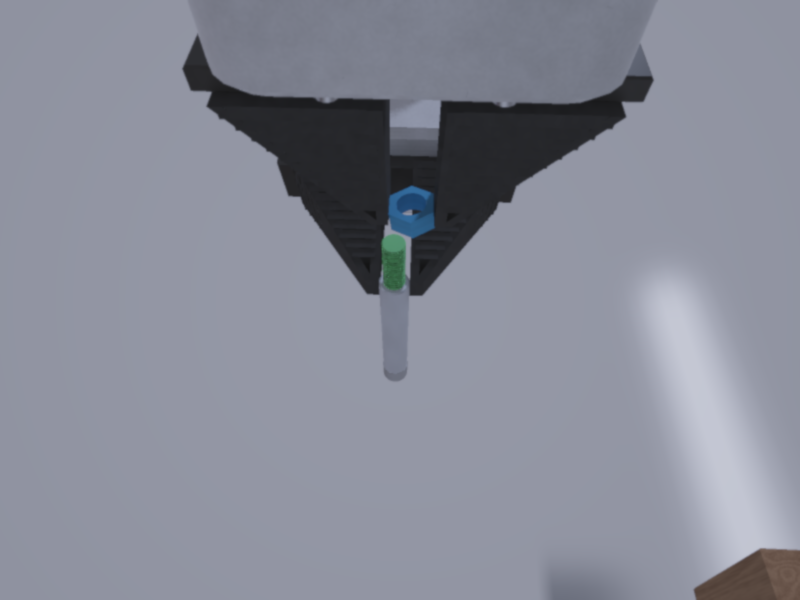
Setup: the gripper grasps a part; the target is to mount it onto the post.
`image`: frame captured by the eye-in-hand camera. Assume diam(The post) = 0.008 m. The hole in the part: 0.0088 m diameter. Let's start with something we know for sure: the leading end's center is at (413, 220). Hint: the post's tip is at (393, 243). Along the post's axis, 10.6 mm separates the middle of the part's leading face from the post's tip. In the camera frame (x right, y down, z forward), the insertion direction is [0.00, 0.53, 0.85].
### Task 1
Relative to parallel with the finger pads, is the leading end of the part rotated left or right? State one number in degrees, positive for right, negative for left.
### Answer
+6

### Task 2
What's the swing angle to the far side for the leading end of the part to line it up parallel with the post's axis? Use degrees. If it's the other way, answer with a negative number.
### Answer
+2

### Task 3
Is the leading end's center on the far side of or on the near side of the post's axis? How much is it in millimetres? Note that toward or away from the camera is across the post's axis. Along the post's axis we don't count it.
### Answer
far side, 0.3 mm

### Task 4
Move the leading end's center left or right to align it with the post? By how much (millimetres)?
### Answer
left, 5.9 mm

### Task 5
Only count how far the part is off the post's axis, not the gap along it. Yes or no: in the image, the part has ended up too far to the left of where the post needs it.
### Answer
No

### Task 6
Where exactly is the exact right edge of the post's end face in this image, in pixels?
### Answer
(405, 243)

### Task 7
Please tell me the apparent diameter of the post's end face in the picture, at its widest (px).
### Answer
24 px

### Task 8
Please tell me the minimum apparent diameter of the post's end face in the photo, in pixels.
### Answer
19 px

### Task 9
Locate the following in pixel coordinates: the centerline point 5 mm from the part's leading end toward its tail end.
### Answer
(411, 208)

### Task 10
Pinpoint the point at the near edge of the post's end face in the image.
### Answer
(393, 252)

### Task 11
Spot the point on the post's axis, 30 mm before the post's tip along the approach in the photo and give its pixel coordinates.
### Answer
(392, 172)

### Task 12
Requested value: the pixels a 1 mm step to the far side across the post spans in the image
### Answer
2.5

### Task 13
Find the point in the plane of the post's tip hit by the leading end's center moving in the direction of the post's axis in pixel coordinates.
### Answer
(412, 242)
